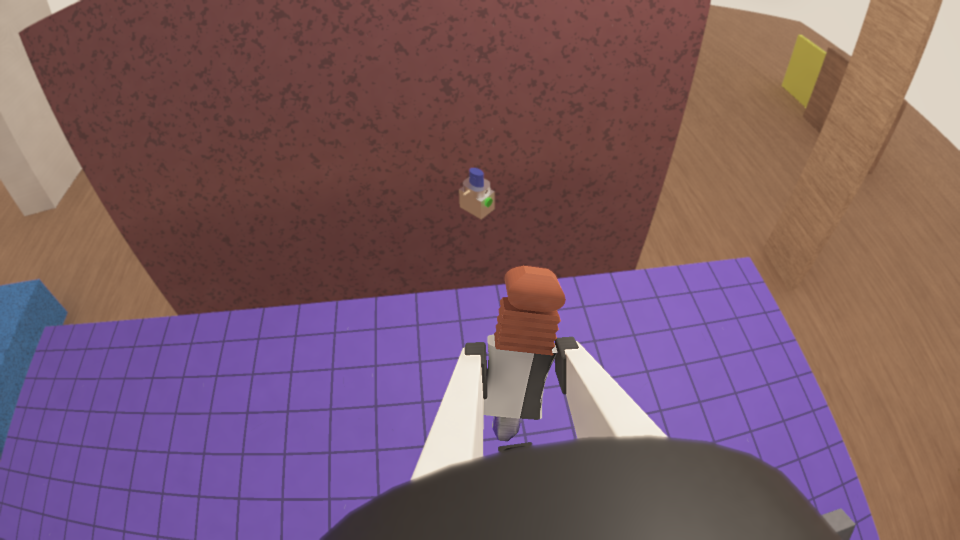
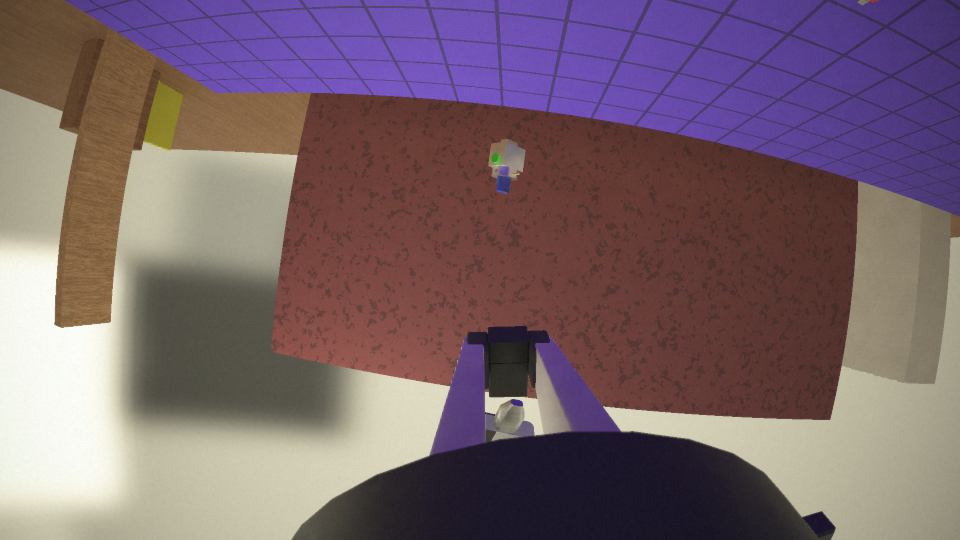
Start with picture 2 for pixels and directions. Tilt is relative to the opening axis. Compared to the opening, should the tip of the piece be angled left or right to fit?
Left.
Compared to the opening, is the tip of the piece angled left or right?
Right.
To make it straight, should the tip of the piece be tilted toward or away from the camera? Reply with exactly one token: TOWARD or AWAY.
AWAY
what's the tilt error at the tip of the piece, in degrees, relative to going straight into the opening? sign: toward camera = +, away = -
+7°
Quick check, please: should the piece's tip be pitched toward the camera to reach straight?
No
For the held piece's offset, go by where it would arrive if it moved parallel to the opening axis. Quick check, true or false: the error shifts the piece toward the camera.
False
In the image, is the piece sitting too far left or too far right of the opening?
Right
